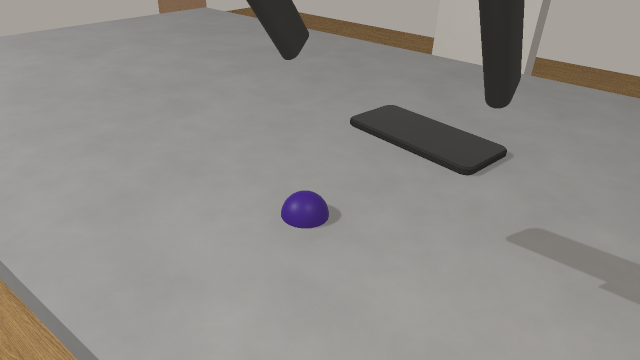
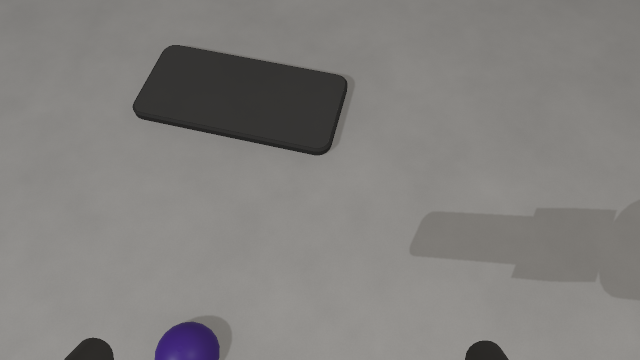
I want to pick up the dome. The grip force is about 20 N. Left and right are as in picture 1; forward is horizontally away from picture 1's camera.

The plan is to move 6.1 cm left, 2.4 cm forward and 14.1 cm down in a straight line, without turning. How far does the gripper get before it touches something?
About 14.2 cm
